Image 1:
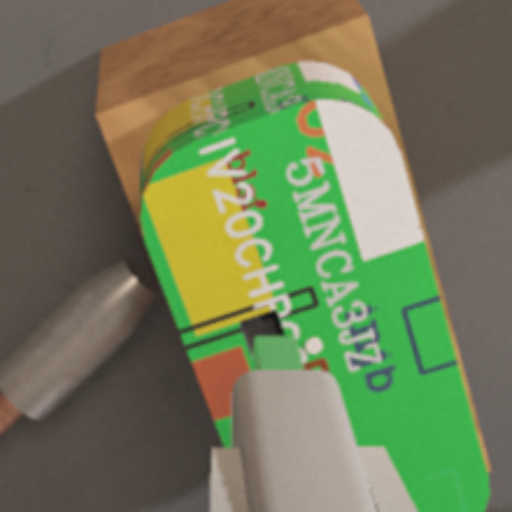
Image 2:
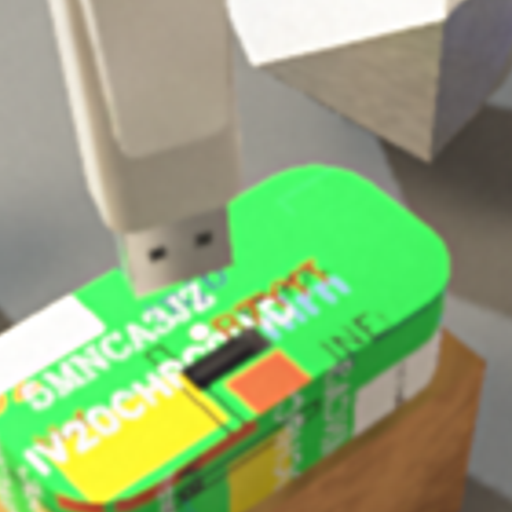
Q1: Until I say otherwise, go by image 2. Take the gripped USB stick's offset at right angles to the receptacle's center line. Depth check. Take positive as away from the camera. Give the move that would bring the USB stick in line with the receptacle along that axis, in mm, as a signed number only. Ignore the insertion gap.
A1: +4
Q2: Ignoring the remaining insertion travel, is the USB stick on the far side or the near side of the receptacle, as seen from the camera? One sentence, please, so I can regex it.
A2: It is on the near side.
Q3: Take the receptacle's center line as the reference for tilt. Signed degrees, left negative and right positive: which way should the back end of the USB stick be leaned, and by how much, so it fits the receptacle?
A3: +3°
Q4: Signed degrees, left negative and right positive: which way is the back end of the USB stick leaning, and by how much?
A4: -3°
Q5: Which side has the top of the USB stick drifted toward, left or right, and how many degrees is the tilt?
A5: Left, 3°
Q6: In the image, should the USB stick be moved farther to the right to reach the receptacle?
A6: Yes
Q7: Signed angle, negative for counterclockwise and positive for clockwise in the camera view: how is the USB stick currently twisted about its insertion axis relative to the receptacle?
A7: 19°
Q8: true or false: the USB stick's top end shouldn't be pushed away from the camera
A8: false
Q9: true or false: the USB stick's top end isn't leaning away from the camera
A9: true
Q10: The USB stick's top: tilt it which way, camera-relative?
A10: Away from the camera.
